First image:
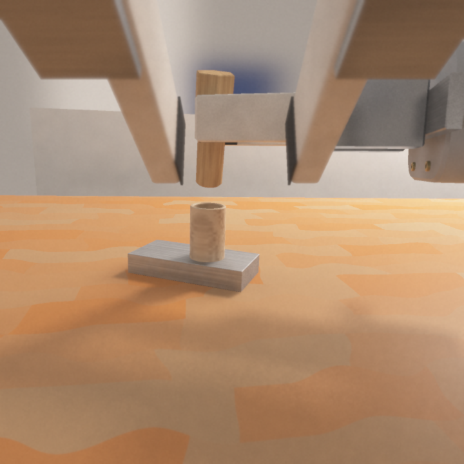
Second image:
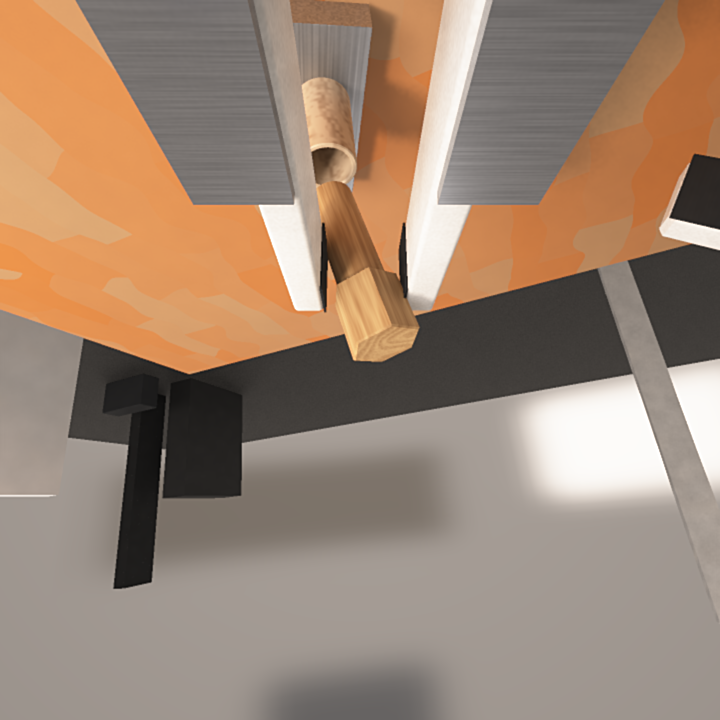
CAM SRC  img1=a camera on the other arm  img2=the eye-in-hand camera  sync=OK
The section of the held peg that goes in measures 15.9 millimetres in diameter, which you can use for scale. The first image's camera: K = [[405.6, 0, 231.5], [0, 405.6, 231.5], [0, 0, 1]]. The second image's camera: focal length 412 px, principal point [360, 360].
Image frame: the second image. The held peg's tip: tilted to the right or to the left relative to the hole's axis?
left
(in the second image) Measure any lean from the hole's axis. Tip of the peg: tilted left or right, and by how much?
Left by 12.0°
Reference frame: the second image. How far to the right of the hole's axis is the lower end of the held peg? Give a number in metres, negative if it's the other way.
0.0000
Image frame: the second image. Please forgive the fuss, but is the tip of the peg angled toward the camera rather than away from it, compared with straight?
No
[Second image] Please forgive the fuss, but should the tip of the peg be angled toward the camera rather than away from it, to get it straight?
Yes
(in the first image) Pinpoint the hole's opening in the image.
[208, 205]
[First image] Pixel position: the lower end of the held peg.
[208, 183]
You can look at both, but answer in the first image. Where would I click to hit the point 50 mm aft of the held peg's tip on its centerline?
[213, 98]
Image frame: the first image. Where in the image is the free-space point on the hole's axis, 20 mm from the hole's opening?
[208, 172]
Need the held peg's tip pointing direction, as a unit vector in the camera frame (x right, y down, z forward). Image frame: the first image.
[-0.08, 0.88, 0.46]
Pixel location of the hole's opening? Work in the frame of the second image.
[327, 168]
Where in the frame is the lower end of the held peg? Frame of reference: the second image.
[329, 197]
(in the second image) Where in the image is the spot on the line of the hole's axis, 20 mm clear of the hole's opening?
[330, 212]
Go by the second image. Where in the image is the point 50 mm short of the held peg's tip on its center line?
[372, 309]
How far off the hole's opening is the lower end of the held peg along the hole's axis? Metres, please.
0.0134 m
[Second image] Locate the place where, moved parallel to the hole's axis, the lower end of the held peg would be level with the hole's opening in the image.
[327, 168]
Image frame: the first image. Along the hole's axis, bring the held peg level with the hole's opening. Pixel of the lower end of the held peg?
[208, 205]
